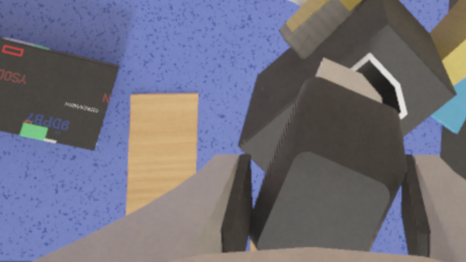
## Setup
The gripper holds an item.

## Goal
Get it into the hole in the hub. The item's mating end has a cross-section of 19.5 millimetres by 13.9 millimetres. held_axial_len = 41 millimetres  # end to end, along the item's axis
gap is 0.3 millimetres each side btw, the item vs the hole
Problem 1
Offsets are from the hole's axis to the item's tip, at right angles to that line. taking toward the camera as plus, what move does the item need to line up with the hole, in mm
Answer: -6 mm

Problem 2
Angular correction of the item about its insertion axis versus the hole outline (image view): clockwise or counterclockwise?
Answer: clockwise

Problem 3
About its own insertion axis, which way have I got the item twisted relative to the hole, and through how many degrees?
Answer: Counterclockwise, through 25.4 degrees.

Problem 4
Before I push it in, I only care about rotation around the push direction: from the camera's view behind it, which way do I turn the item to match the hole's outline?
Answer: Clockwise

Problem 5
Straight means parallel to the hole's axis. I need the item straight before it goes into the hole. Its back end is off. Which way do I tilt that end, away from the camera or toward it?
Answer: Away from the camera.

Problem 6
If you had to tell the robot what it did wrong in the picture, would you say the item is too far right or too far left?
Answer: I'd say it's too far left.

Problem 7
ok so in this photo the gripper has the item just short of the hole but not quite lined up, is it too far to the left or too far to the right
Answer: too far to the left

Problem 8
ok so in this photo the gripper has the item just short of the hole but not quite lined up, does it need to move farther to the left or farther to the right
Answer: farther to the right

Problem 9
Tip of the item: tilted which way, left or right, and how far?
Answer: 3.1° to the right

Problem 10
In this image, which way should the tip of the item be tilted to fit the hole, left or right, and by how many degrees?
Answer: Left, 3.1 degrees
